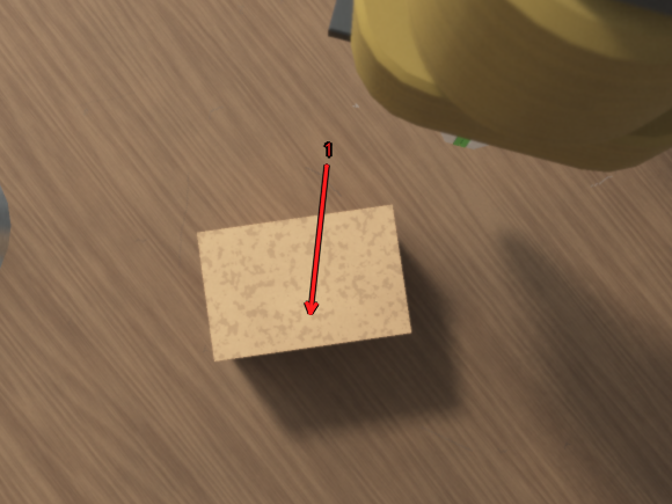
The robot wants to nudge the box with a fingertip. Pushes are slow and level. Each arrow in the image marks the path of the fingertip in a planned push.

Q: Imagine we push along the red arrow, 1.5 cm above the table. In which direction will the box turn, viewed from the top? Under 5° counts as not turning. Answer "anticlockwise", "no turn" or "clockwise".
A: clockwise
